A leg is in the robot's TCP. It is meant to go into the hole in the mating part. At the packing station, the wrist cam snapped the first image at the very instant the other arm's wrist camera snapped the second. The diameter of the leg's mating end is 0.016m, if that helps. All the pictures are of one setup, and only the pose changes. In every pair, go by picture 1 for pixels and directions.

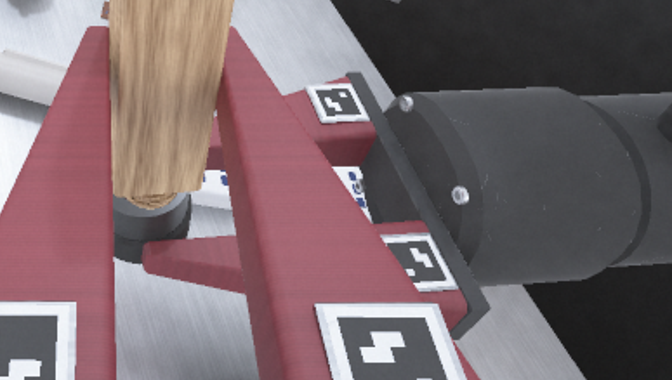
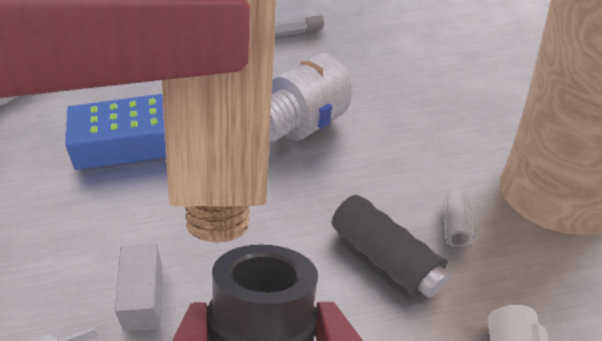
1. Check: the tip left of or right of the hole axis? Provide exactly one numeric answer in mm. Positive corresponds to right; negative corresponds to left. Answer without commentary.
+2.1

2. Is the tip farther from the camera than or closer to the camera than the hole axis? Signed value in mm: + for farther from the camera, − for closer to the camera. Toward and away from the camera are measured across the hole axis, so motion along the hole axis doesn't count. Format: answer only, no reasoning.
-12.4
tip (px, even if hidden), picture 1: (148, 184)
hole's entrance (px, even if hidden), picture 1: (141, 174)
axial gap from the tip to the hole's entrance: 13.2 mm

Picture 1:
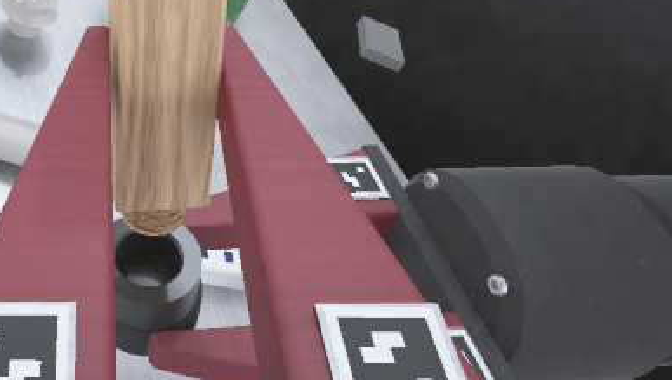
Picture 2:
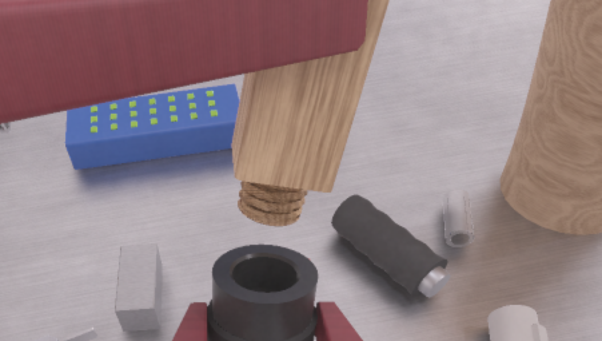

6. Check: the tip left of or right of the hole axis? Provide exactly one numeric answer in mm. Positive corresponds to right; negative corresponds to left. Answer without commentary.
+0.2

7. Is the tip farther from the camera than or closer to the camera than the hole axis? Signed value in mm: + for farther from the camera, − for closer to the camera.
-0.1
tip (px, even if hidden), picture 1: (152, 214)
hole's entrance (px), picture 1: (148, 255)
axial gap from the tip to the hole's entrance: 17.6 mm

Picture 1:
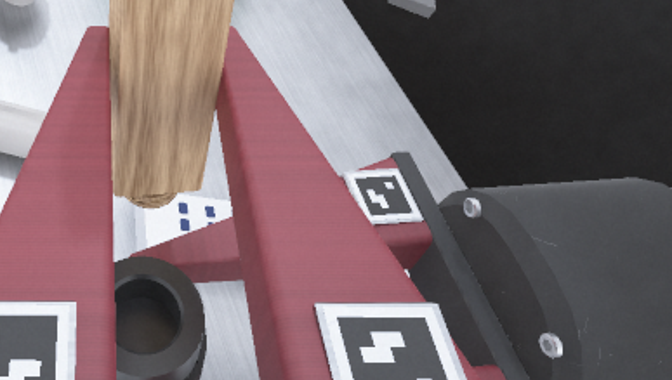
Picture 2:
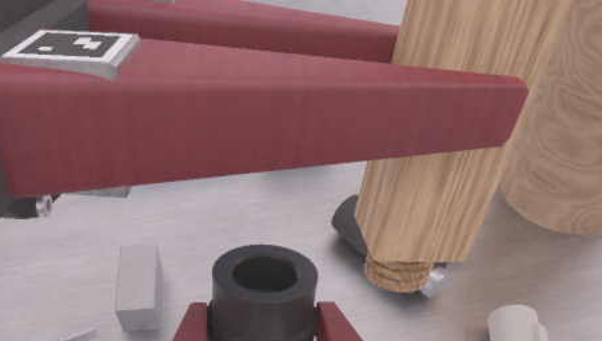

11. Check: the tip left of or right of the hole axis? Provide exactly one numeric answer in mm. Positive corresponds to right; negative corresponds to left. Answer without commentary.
+0.6

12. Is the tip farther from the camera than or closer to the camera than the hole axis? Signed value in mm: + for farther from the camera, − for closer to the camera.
+32.7
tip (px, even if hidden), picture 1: (148, 184)
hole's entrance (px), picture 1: (143, 312)
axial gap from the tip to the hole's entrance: 3.1 mm

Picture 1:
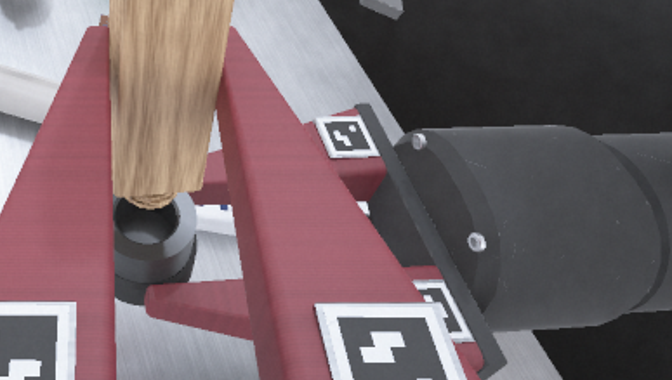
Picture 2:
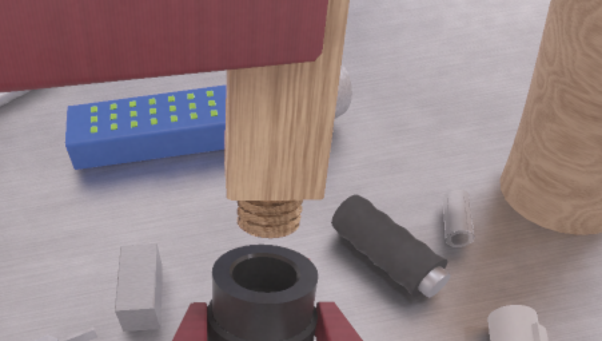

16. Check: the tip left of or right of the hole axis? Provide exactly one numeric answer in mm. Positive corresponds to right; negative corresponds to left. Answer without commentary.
0.0

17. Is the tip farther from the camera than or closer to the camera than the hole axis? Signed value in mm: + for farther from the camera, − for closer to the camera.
0.0
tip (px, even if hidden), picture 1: (148, 184)
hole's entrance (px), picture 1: (145, 214)
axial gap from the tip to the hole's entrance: 14.2 mm

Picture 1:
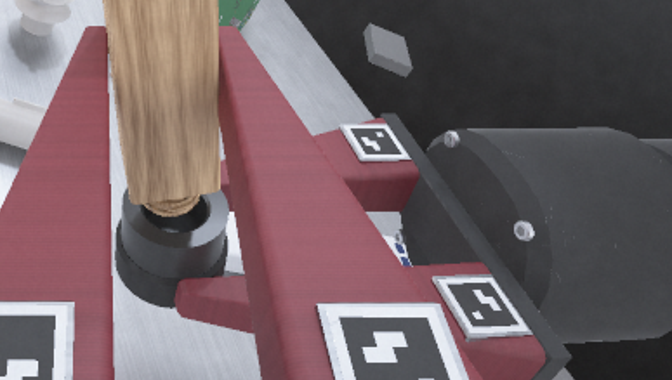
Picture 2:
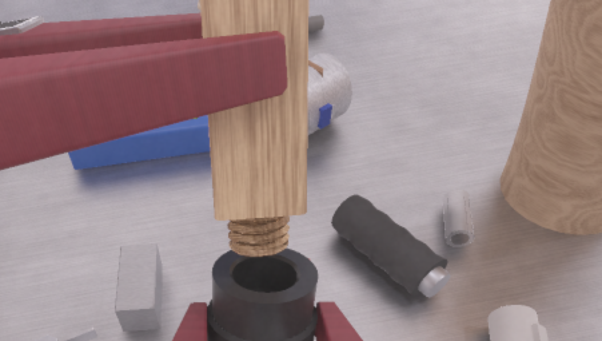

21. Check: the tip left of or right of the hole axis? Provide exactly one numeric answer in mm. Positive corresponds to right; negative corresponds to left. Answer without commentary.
-1.7

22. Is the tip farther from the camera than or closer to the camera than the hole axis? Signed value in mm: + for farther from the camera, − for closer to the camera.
-2.3
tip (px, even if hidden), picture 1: (169, 192)
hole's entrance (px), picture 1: (175, 204)
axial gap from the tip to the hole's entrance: 6.8 mm
